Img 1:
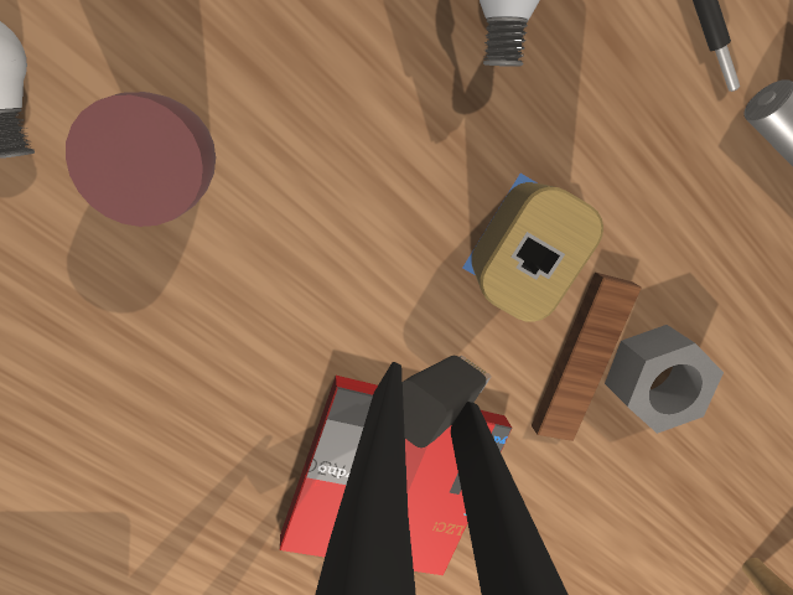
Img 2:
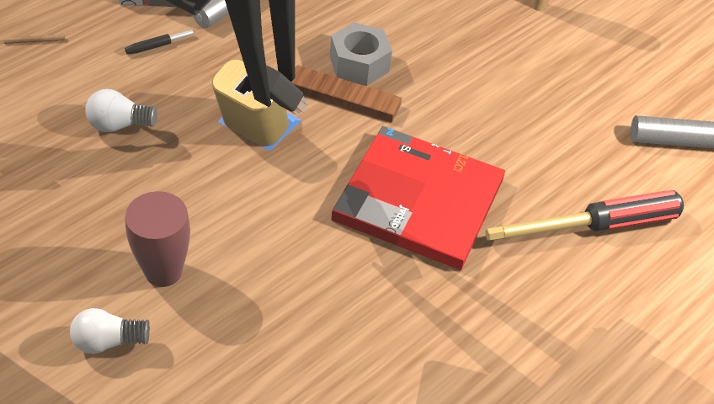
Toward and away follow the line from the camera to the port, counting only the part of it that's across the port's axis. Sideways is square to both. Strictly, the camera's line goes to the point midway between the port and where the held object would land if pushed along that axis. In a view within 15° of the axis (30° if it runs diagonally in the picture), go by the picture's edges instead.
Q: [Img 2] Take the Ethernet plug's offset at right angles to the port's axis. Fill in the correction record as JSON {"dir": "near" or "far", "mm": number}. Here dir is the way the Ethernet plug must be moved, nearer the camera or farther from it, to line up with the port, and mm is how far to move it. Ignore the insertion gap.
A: {"dir": "far", "mm": 31}
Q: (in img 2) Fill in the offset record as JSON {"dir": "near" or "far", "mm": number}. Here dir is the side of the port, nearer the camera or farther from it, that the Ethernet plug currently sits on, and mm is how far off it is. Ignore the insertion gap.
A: {"dir": "near", "mm": 31}
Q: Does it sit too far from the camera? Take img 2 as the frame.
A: No.
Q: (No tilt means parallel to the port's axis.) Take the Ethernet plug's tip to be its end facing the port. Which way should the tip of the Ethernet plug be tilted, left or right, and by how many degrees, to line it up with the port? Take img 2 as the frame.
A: Left, 16 degrees
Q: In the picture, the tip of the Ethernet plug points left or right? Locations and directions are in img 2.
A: right
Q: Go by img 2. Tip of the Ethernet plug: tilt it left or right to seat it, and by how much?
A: Left by 16°
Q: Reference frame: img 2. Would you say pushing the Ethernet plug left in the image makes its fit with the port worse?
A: No
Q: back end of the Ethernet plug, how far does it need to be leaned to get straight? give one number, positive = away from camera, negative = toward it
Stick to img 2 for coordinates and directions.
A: +14°
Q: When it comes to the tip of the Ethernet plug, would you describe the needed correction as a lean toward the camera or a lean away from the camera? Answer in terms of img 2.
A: Toward
